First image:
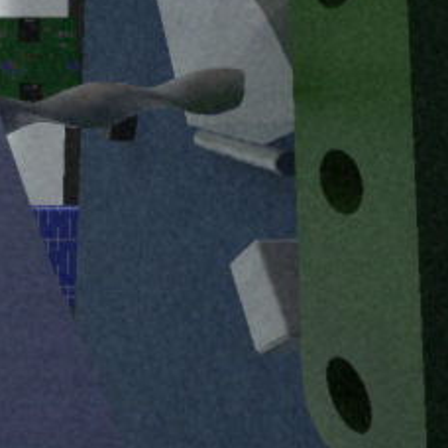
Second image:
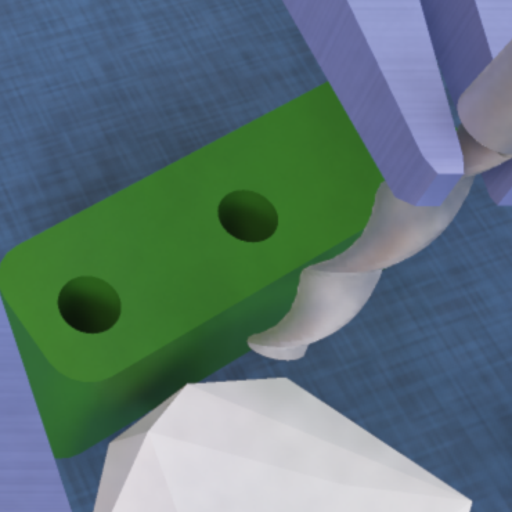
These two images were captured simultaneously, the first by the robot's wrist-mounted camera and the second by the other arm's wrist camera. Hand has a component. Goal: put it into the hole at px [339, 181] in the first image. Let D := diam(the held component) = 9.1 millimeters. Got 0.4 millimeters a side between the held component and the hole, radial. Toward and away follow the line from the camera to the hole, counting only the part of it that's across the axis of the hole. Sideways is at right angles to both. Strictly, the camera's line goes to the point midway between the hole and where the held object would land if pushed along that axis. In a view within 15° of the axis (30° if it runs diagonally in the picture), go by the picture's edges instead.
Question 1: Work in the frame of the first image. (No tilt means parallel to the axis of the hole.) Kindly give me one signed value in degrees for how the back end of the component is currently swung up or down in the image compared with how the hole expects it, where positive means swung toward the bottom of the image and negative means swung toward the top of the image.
+6.6°

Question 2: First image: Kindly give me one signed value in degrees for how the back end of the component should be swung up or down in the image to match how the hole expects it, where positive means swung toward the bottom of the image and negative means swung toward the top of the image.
-6.6°

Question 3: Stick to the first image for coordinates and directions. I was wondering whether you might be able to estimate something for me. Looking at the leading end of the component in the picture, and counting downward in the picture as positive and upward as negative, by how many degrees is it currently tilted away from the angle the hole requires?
-6.6°

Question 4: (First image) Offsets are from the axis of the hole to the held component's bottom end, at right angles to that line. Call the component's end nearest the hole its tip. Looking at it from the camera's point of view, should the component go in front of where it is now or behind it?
front

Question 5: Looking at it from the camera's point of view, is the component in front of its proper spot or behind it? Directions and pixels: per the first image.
behind

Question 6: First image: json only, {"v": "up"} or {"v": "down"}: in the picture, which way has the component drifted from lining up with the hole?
{"v": "up"}

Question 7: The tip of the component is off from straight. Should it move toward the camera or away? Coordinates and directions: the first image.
away

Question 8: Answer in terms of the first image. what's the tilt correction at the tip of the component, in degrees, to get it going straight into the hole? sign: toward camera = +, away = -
-4.7°

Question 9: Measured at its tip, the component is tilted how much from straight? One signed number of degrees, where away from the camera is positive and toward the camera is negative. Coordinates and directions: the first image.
-4.7°
